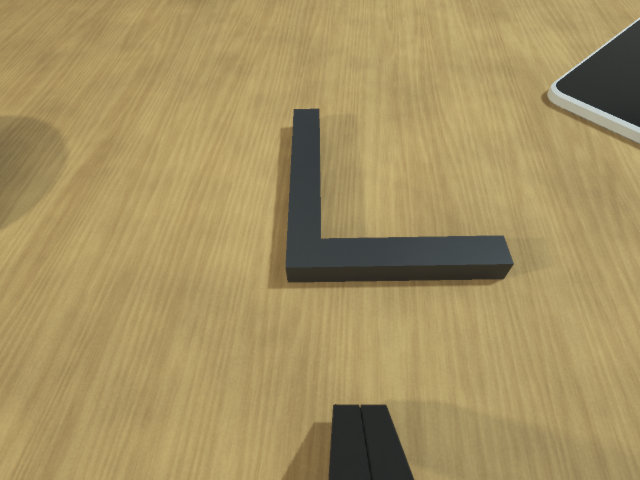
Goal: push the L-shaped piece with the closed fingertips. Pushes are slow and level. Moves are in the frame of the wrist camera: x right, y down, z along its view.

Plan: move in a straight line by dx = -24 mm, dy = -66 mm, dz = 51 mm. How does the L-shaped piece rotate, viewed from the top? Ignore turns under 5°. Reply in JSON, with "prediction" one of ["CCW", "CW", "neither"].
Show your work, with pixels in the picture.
The push goes from [359, 422] to [295, 222].
In the picture, it goes mostly up.
The center of mass is at [346, 212].
The push's line passes left of the center of mass.
Pushing up, left of the center of mass, turns it clockwise.
Answer: {"prediction": "CW"}

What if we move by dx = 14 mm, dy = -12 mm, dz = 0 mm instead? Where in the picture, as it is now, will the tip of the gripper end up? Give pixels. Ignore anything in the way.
[405, 385]
